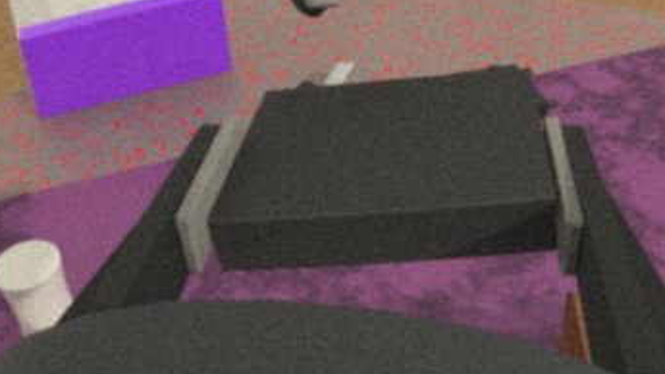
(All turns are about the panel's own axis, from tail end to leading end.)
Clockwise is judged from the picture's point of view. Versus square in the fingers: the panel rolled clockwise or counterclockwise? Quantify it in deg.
Counterclockwise, 6°

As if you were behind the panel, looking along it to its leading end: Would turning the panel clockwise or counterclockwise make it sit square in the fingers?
Clockwise

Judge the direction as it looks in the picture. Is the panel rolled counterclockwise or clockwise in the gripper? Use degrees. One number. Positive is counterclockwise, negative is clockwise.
6
